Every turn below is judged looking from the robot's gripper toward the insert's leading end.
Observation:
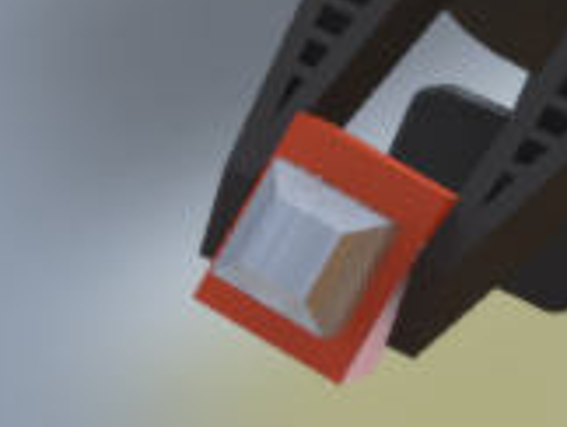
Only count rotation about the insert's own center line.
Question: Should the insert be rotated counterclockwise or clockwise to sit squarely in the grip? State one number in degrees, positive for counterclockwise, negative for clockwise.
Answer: -5.0
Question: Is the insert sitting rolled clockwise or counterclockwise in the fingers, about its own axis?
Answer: counterclockwise
